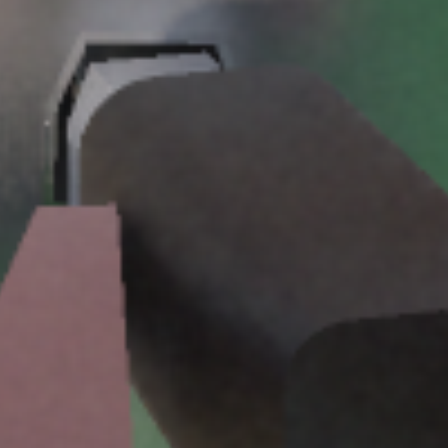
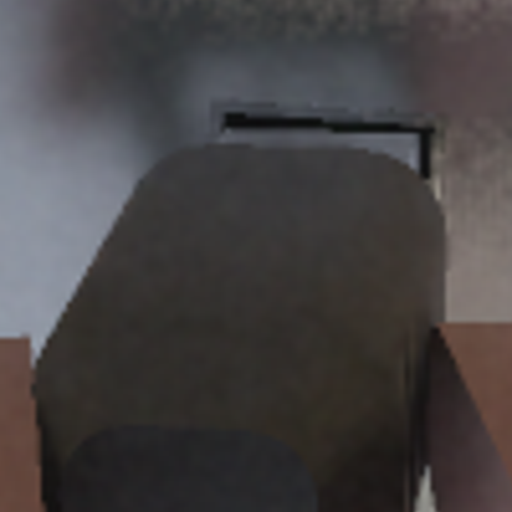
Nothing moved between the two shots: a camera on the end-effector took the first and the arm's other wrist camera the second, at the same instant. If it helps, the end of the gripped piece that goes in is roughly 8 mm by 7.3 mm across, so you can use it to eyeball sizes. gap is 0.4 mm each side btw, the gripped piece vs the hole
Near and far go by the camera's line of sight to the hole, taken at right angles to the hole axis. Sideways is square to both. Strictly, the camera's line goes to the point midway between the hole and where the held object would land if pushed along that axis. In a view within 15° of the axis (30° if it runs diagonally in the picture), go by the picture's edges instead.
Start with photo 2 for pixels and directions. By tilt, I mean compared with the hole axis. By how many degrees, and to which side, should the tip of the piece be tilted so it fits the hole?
8° to the left
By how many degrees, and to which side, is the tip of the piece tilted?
8° to the right
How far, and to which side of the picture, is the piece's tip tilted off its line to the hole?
8° to the right
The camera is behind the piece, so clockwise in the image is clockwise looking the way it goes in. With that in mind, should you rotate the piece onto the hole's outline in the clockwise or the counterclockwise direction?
Rotate it in the clockwise direction.
